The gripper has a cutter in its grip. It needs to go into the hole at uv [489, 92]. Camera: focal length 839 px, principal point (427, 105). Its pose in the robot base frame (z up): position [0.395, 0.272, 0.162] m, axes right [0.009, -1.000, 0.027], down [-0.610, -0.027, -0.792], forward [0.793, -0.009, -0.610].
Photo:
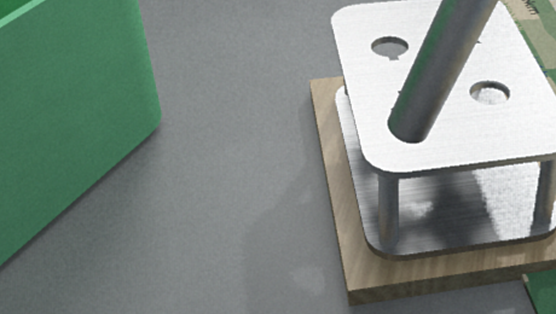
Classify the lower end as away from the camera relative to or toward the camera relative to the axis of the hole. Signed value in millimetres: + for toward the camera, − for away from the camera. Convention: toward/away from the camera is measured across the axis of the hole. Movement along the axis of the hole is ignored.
32
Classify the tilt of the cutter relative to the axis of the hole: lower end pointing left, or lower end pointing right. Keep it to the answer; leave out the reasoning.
left
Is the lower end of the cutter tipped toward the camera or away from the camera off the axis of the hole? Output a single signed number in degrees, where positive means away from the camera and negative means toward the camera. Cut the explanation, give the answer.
8.5
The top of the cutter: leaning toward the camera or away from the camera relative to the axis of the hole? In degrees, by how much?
toward, 8.5°
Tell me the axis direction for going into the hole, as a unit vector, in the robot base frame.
[0.00, 0.00, -1.00]
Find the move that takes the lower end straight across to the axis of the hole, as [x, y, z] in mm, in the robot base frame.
[31.2, -20.6, 0.0]
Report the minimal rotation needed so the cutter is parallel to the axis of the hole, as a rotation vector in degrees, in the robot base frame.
[-17, 9, 0]
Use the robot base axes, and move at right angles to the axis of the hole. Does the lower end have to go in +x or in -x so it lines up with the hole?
+x
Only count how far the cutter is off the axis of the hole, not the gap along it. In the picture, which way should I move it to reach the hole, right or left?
right
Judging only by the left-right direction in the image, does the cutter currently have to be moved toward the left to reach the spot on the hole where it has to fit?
No
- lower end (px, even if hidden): (406, 129)
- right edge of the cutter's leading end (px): (423, 134)
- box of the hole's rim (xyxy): [470, 81, 508, 103]
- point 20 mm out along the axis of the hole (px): (495, 25)
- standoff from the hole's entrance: 12 mm
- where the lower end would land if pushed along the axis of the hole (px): (405, 172)
